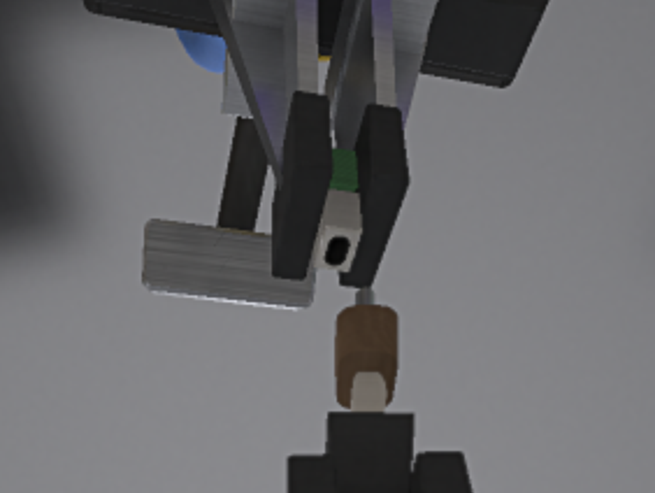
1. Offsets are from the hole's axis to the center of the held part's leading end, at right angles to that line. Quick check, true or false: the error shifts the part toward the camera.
False
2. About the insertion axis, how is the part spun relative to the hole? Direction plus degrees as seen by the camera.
CCW 11°
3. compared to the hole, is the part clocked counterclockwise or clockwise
counterclockwise
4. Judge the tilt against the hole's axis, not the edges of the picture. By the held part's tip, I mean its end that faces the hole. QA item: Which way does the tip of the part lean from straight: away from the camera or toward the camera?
The tip leans 2° away from the camera.
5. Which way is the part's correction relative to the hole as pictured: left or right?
Left
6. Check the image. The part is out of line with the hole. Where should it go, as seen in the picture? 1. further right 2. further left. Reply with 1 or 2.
2
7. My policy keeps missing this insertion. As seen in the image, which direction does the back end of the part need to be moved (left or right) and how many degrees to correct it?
Right, 2 degrees
